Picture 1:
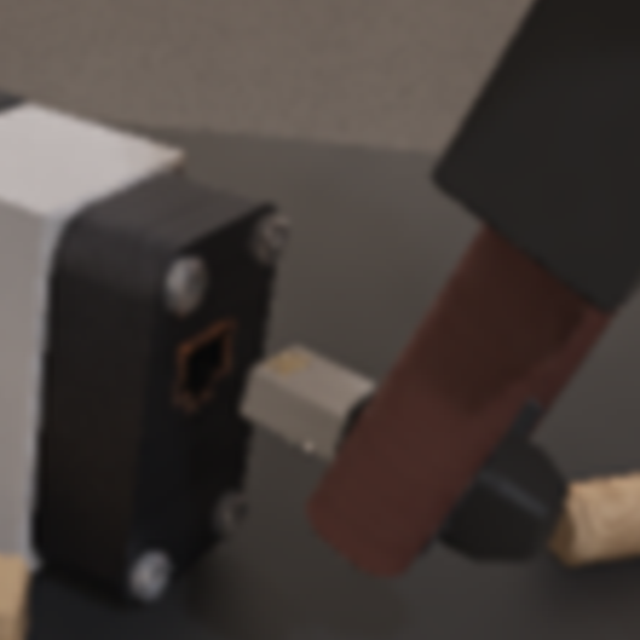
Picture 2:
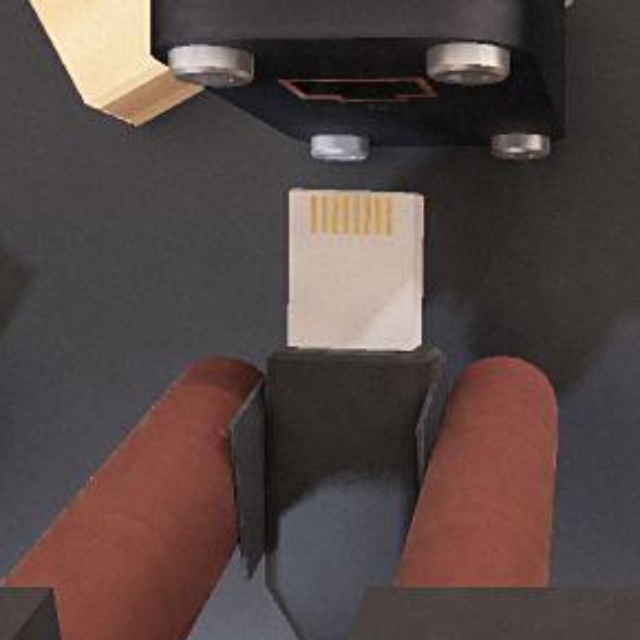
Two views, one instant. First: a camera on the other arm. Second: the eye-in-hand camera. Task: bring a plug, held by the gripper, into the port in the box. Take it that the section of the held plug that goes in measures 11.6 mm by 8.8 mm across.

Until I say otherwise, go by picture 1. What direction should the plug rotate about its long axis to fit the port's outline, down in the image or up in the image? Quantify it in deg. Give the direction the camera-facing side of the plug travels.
2° down
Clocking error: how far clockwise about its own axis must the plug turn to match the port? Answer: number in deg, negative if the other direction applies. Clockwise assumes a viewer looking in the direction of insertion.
-2
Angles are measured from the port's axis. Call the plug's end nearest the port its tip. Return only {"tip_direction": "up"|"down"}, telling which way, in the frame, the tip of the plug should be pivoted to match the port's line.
{"tip_direction": "down"}
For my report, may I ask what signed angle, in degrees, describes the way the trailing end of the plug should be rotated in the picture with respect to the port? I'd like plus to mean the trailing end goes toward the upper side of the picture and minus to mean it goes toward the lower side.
+6°
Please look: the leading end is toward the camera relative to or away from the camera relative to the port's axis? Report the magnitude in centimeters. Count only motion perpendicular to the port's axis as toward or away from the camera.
0.05 cm toward
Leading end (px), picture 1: [268, 378]
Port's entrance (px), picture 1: [204, 360]
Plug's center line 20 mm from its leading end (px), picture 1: [394, 443]
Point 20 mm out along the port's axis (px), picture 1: [331, 409]
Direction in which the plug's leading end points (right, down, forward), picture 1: [-0.80, -0.44, 0.41]
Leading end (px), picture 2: [358, 191]
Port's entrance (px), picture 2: [360, 88]
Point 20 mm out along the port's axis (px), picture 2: [360, 296]
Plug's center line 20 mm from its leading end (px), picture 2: [355, 399]
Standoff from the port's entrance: 1.00 cm
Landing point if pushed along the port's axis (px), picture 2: [358, 86]
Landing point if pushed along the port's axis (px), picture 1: [205, 354]
